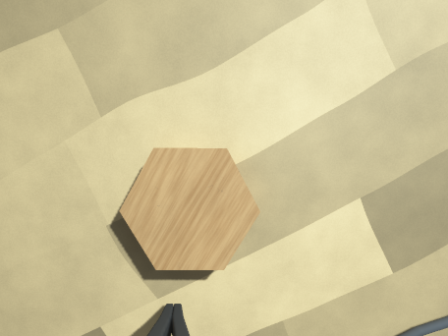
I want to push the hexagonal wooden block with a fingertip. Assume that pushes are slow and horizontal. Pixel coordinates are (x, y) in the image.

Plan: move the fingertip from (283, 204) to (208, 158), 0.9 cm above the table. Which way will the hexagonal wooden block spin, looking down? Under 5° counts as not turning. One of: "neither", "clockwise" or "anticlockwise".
anticlockwise
